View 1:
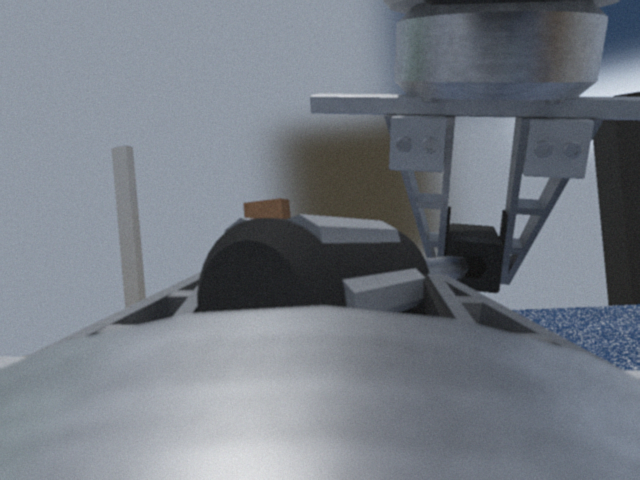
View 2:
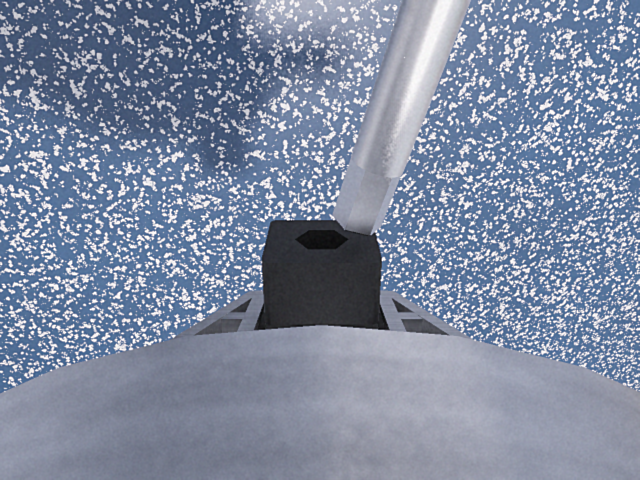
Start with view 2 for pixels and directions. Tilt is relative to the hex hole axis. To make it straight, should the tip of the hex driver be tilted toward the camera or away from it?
The tip should be tilted 8.1° toward the camera.

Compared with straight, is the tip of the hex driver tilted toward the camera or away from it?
The tip is tilted 8.1° away from the camera.

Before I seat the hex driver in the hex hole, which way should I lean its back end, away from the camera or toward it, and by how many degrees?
Away from the camera, by 8.1 degrees.

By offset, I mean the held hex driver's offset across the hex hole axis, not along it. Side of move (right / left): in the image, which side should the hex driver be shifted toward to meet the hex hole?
Left

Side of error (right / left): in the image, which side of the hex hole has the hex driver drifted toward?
Right

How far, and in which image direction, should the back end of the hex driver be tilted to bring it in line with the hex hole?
15.5° to the left

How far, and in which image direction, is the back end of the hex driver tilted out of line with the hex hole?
15.5° to the right

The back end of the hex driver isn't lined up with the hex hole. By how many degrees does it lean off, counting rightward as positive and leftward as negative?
+15.5°
